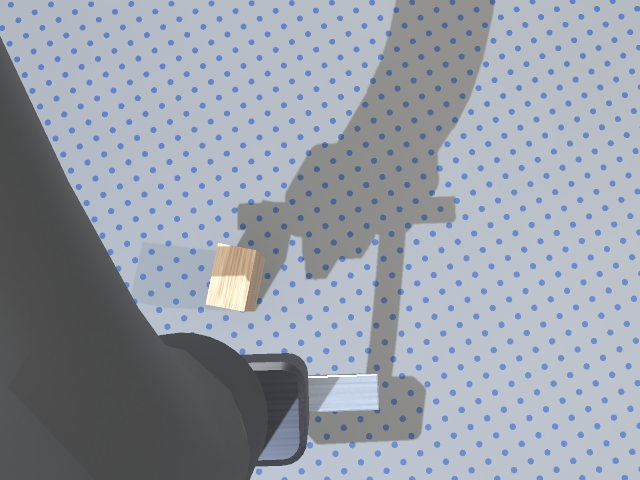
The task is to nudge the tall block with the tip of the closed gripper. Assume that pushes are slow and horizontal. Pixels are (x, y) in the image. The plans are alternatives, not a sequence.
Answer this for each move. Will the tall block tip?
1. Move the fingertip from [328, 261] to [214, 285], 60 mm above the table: Yes
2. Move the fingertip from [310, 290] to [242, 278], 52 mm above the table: Yes
